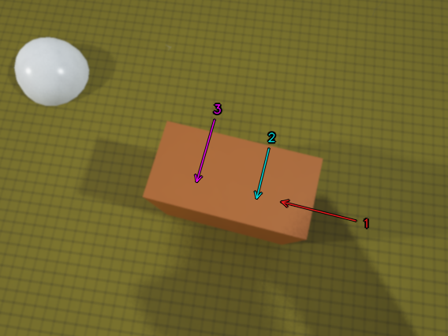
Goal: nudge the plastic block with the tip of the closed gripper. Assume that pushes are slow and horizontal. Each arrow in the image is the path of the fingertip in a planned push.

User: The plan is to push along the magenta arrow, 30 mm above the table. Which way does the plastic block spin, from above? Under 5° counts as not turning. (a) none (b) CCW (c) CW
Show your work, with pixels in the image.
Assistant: The push goes from (214, 119) to (196, 181).
In the image, it goes mostly down.
The center of mass is at (232, 191).
The push's line passes left of the center of mass.
Pushing down, left of the center of mass, turns it counterclockwise.
Answer: b
